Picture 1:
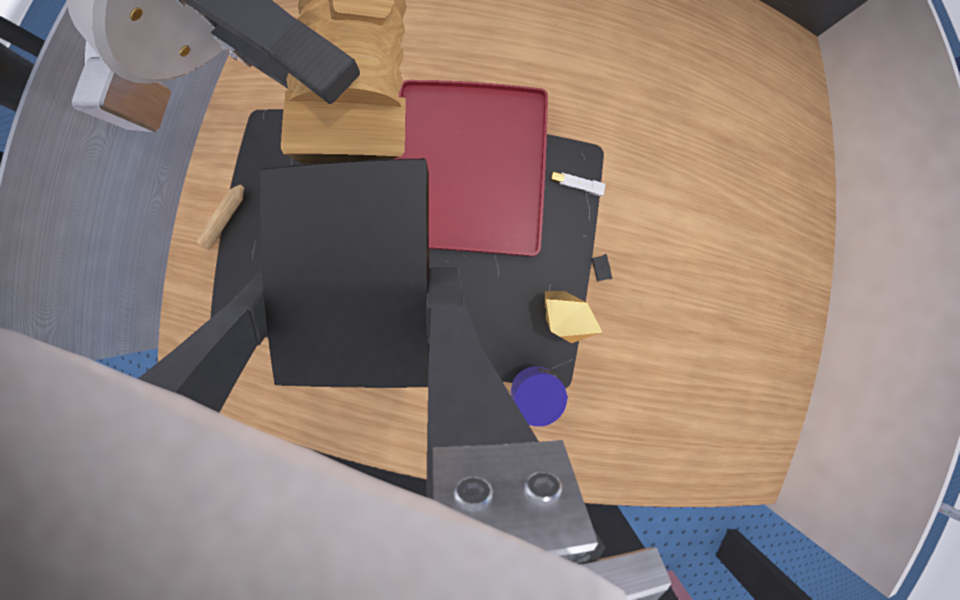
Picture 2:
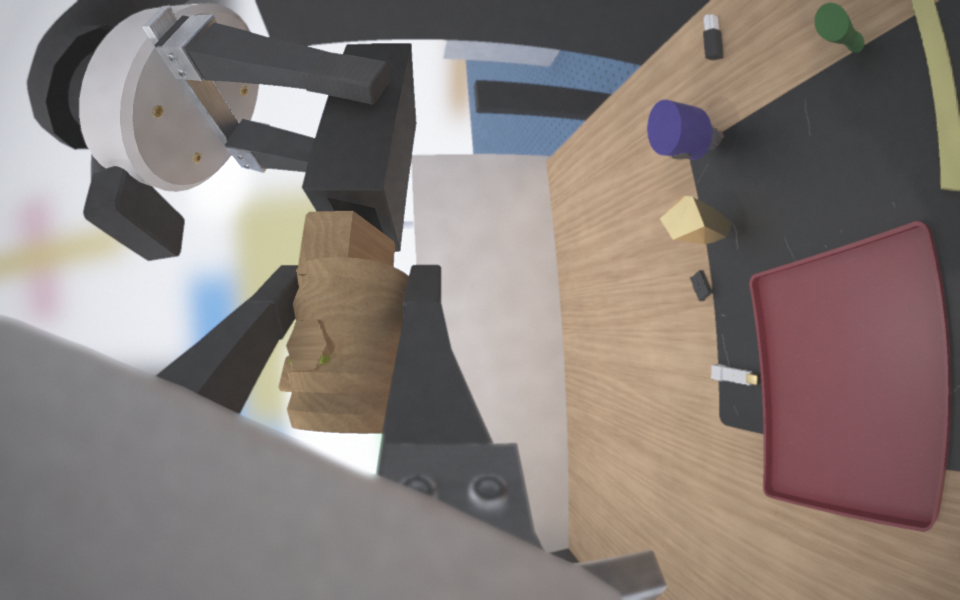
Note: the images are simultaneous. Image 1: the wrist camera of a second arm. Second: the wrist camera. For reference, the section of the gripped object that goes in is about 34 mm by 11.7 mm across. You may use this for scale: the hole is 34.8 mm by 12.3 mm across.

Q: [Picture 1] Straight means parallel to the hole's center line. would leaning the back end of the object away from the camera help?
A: no

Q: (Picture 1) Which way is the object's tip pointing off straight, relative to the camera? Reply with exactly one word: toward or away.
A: toward

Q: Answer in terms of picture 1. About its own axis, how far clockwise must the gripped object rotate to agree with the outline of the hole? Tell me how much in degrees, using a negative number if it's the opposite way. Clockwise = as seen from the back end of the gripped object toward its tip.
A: 23.1

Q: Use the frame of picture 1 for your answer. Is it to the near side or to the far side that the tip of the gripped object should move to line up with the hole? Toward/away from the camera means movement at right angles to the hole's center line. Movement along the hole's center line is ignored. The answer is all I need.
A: near side
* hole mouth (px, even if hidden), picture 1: (350, 168)
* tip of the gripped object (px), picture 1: (340, 159)
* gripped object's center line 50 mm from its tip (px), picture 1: (351, 10)
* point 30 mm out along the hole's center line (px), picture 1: (355, 69)
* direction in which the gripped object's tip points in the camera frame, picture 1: [0.01, 0.99, 0.12]
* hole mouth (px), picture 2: (361, 225)
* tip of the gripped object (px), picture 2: (359, 230)
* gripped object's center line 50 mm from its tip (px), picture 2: (348, 407)
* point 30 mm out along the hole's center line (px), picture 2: (348, 323)
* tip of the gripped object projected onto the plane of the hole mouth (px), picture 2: (360, 221)
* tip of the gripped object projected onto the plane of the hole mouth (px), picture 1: (340, 169)
